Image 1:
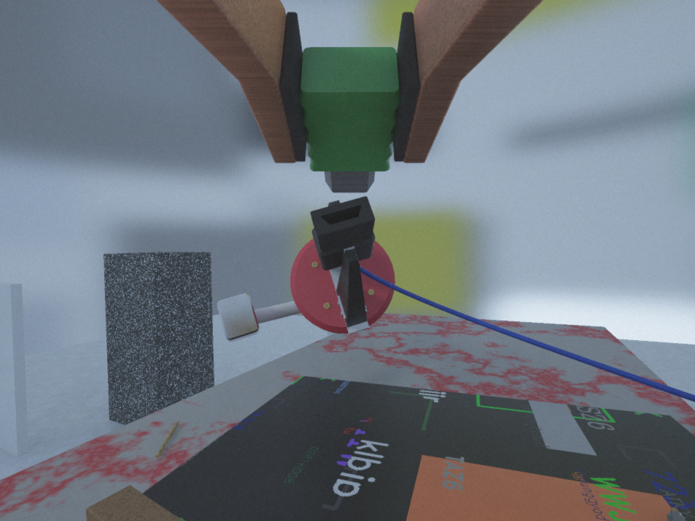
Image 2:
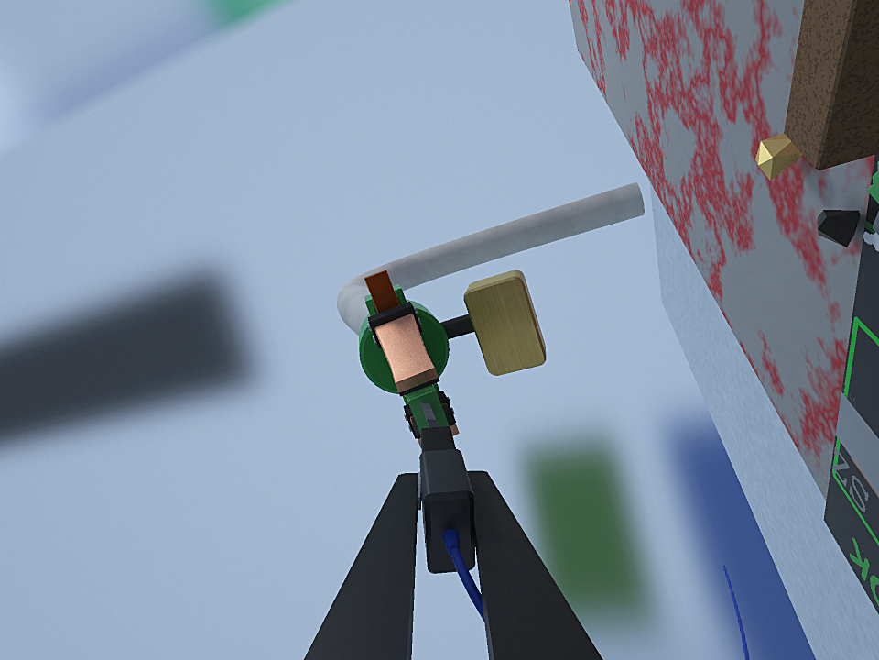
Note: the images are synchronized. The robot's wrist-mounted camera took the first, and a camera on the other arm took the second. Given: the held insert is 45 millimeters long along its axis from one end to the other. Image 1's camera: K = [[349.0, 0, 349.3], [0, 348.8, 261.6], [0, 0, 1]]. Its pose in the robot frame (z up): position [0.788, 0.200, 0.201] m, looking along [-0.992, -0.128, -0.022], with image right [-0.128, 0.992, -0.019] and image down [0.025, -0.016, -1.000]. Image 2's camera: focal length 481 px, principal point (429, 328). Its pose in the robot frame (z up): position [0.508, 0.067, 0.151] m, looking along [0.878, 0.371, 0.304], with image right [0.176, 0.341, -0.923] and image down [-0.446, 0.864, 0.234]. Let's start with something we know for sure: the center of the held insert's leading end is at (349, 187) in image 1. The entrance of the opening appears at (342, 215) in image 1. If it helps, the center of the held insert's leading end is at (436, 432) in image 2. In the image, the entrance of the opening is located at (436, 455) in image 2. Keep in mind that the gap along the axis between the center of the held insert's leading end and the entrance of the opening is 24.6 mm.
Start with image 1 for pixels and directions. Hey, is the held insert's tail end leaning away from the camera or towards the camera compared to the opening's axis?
Away
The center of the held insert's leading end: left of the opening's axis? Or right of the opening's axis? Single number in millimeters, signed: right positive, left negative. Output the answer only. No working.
2.8
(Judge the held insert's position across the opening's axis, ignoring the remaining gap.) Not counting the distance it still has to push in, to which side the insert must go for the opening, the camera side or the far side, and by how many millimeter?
To the far side, 1.1 mm.
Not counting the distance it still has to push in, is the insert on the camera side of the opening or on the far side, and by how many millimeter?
On the camera side, 1.1 mm.
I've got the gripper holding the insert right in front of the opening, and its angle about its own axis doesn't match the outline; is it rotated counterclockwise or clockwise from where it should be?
It's rotated 17° clockwise from where it should be.
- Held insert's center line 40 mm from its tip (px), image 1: (349, 88)
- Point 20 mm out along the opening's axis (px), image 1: (341, 191)
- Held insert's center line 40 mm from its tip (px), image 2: (423, 400)
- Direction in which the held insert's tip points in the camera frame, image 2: [0.15, 0.21, -0.97]
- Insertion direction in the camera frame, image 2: [0.07, 0.24, -0.97]
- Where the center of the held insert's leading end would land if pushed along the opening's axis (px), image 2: (441, 460)
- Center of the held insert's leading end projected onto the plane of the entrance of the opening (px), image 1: (349, 217)
